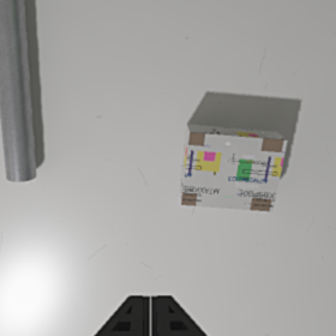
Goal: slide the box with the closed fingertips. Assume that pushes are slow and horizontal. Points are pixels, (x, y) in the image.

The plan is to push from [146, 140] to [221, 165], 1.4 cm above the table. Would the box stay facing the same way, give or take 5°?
Yes.
